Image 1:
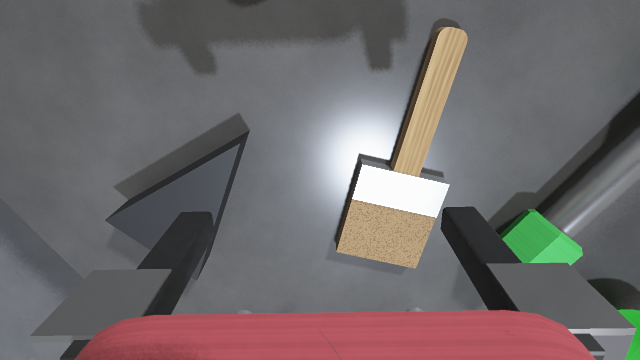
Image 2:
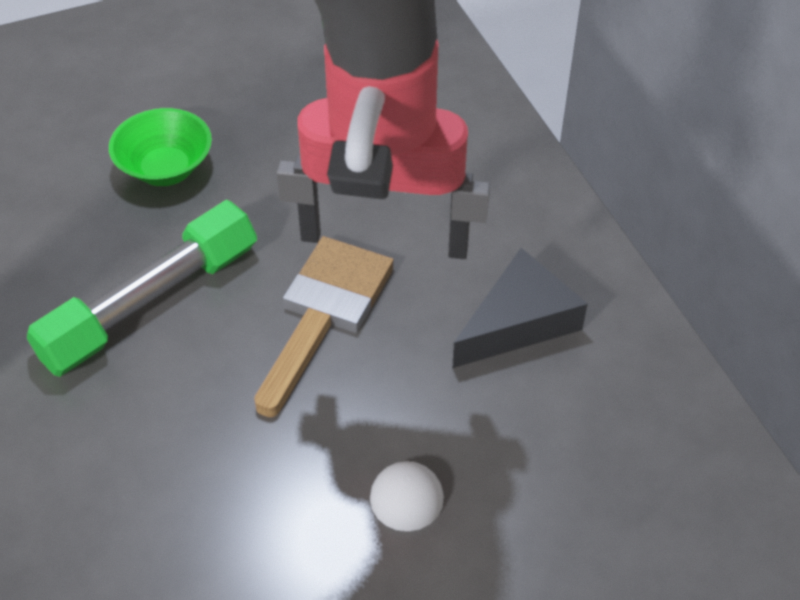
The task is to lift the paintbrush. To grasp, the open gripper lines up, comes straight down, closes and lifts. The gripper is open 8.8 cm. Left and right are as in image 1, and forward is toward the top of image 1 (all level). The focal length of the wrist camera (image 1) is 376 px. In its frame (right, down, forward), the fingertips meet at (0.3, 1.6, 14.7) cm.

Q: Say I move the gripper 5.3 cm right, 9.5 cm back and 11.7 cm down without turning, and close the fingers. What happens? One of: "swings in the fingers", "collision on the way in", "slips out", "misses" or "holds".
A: slips out

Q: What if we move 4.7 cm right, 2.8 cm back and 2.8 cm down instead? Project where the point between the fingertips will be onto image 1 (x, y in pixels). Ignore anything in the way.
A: (424, 244)

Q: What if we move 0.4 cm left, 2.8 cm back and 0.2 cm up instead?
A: (317, 281)
